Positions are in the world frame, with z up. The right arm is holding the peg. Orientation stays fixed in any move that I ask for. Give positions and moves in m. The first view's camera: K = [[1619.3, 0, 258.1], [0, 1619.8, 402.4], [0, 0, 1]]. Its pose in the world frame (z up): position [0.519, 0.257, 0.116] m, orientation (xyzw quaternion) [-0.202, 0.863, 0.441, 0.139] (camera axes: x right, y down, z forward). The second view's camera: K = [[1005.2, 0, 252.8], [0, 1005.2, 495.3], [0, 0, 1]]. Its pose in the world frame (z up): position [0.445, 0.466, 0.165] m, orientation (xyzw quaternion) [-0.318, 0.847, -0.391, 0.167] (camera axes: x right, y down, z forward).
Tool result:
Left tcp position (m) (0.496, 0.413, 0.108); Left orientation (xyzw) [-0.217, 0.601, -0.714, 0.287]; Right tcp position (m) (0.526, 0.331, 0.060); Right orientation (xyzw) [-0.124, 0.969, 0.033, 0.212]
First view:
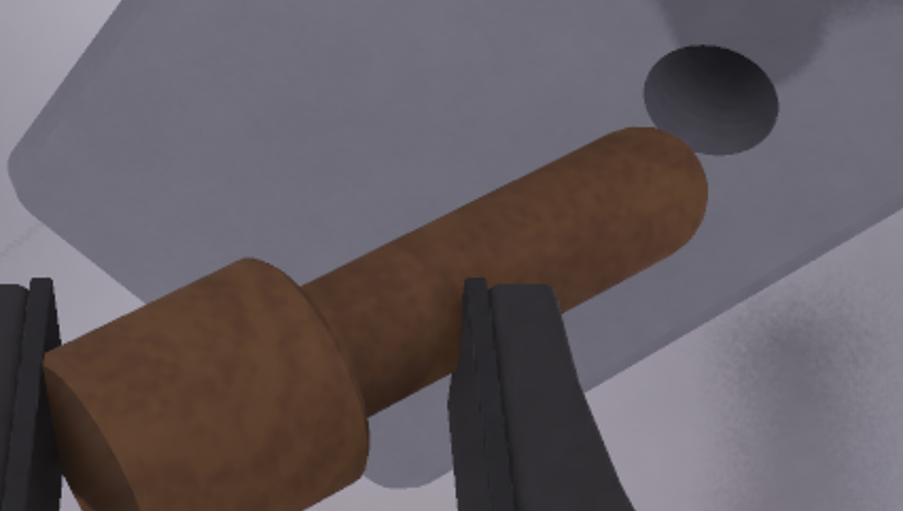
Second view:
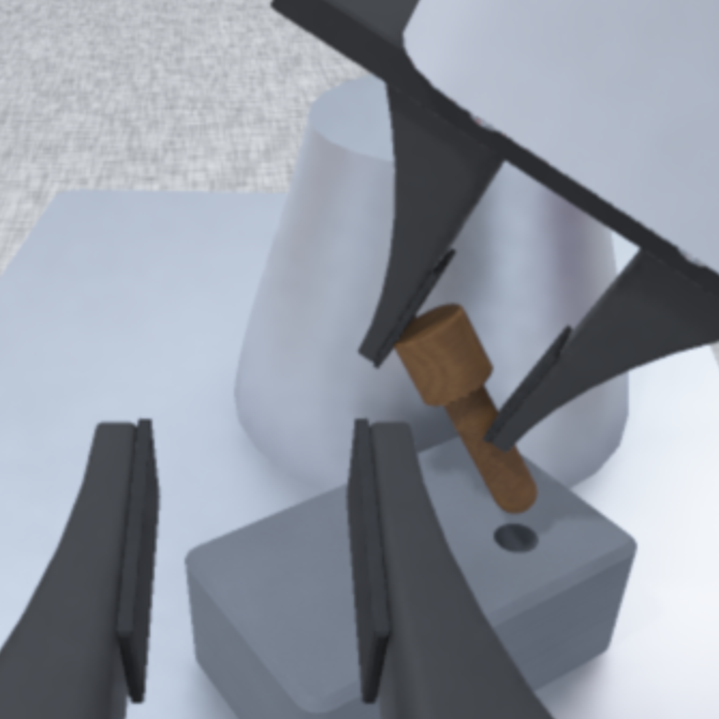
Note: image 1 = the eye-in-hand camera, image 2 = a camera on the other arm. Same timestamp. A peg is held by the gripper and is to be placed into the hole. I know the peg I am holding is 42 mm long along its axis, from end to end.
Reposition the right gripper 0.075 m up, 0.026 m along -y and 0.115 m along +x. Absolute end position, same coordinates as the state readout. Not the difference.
(0.641, 0.305, 0.135)

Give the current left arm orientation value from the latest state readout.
[-0.217, 0.601, -0.714, 0.287]

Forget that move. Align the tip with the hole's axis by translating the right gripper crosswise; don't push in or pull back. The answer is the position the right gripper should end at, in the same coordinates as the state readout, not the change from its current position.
(0.526, 0.332, 0.060)
